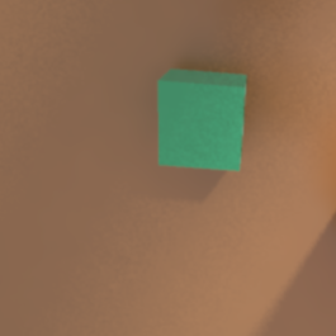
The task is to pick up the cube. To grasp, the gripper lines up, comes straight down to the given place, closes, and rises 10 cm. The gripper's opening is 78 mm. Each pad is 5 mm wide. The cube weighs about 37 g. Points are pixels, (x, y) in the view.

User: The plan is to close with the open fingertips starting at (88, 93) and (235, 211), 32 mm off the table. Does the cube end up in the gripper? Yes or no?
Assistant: No
